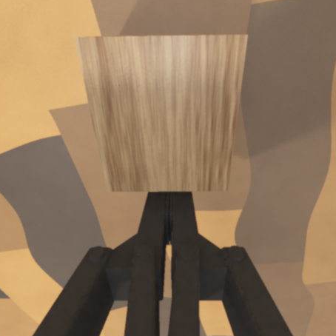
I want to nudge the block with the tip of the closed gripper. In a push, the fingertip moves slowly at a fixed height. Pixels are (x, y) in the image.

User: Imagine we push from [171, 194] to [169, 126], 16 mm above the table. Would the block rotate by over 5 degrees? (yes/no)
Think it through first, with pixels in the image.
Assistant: In the image, it goes mostly up.
The center of mass is at [167, 105]. Projected to the push's height, it's at [168, 99].
The push's line passes through the center of mass.
Pushing up, through the center of mass, slides it with almost no turn.
Answer: no
